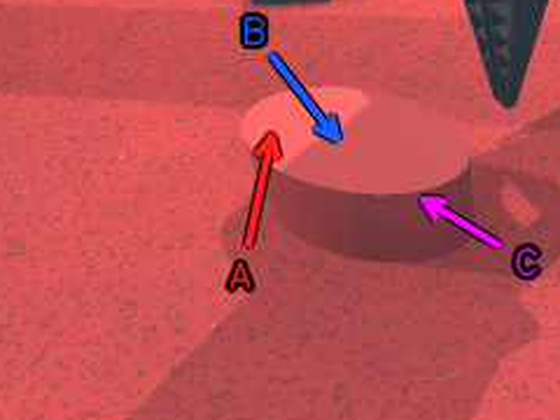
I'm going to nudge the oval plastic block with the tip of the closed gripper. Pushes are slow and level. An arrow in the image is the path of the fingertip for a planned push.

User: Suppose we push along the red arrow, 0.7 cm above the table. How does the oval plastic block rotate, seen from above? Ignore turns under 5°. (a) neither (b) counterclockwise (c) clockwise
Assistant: c
